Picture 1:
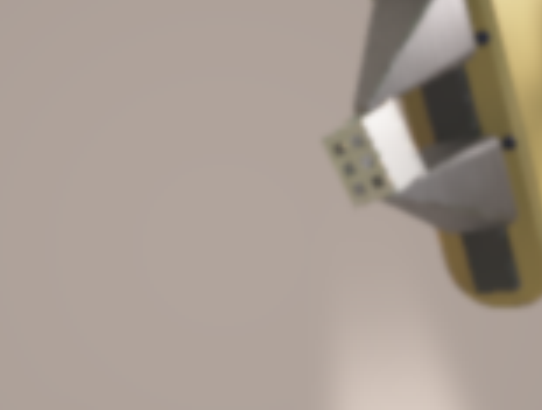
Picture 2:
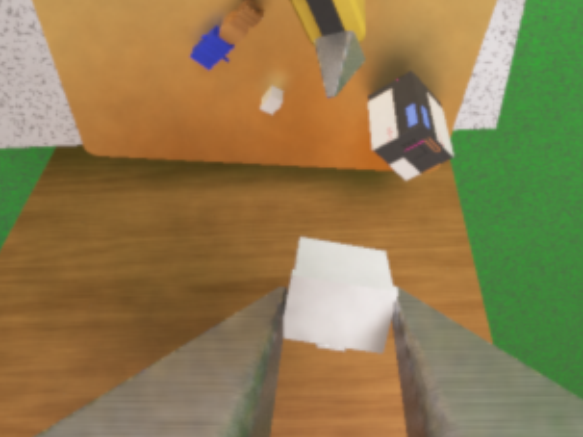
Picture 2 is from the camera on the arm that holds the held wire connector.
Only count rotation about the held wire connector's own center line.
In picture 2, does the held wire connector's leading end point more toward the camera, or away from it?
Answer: away

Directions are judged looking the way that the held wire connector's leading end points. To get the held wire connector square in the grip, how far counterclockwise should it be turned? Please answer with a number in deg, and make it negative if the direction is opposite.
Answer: 11
